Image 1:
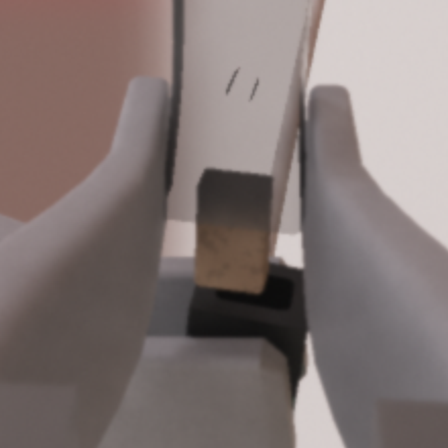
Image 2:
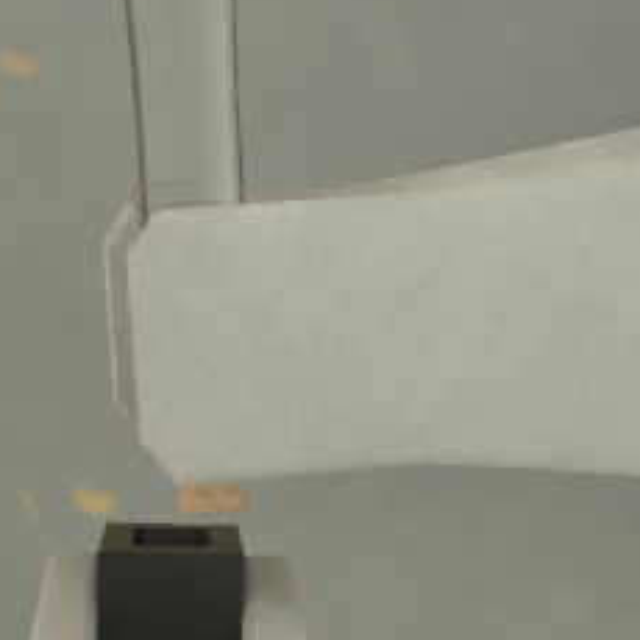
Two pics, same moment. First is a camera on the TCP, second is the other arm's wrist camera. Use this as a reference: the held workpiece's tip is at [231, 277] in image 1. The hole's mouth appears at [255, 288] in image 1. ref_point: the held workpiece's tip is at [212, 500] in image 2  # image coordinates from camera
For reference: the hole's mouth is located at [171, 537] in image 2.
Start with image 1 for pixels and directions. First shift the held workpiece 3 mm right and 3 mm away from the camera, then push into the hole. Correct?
No. Swing the held workpiece's back end 4° right and 5° toward the camera, pivoting on its tip. Then make that move, and slide it straight in.

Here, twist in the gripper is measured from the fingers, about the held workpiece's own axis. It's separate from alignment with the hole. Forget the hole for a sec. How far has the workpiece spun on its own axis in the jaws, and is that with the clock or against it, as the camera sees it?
9 degrees with the clock

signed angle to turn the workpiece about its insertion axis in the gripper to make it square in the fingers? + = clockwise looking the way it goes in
-9°
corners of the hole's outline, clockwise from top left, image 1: [222, 265], [295, 279], [290, 312], [213, 298]
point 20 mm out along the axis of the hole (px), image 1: [278, 128]
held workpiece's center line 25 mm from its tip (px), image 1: [241, 53]
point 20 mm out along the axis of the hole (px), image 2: [178, 257]
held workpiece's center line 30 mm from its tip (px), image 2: [184, 61]
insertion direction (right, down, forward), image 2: [-0.02, 0.99, 0.11]
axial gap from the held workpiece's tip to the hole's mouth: 3 mm
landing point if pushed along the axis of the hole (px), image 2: [211, 543]
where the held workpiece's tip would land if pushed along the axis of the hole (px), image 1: [228, 301]
